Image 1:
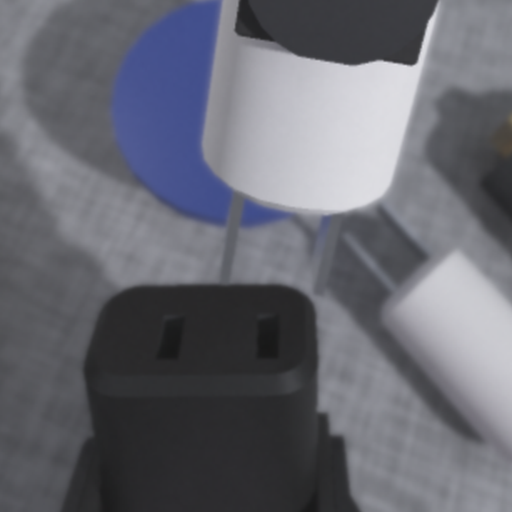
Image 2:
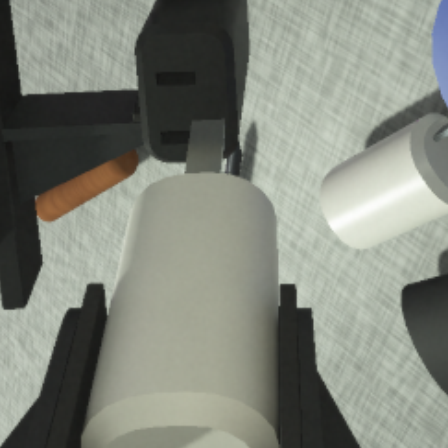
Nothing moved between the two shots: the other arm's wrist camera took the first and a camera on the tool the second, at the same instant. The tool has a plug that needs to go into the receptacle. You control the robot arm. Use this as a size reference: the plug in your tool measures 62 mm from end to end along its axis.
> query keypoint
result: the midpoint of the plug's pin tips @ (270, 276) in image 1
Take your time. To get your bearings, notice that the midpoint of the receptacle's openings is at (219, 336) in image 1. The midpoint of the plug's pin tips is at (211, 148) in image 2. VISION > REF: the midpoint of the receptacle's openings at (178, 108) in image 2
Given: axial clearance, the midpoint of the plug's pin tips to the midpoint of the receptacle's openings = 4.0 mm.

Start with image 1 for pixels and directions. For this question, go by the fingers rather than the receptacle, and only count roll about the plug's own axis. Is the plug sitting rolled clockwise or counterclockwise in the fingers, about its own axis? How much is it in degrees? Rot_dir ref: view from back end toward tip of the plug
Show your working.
Across its tip, its midline runs from (219, 270) to (321, 282)
Square in the fingers, that would run from (219, 268) to (321, 285)
So it's rolled about 4° counterclockwise
=> Counterclockwise, 4°
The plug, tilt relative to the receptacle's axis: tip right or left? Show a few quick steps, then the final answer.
Tip at (270, 276)
30 mm back along its center line: (310, 82)
If it were straight, that would be at (267, 81)
The difference has a component of 43.0 px right
At about 8.29 px/mm, that's 43.0 / 8.29 = 5.2 mm
Its back end leans asin(5.2 / 30) = 10° that way, so its tip points left
=> Left
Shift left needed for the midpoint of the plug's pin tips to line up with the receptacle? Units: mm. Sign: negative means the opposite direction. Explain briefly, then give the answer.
Tip at (270, 276), receptacle at (219, 336)
Gap along the axis ≈ 4.0 mm
Pushed straight in, it lands at (271, 299)
Its miss has a component of 52.9 px right
Scale that way ≈ 7.41 px/mm
Offset = 52.9 / 7.41 = 7.1 mm
=> 7.1
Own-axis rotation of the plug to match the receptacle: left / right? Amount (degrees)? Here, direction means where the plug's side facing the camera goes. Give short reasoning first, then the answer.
Across its tip, its midline runs from (219, 270) to (321, 282)
Matched to the receptacle, that would run from (219, 270) to (321, 283)
So it's rolled about 1° right
=> Left, 1°
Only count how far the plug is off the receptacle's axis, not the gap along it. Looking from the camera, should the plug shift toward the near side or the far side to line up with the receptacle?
Near side
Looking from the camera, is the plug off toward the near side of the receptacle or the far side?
Far side
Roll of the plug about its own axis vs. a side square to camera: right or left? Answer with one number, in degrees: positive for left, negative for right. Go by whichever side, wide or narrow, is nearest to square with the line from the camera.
-8
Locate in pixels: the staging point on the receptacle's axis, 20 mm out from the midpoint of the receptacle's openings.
(212, 211)
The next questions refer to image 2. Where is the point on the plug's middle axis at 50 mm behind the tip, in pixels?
(187, 388)
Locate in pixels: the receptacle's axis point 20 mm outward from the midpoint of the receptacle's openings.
(162, 162)
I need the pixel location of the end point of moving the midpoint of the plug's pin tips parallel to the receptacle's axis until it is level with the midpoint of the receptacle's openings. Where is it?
(213, 138)
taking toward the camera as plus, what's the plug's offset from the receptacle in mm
-4.6 mm
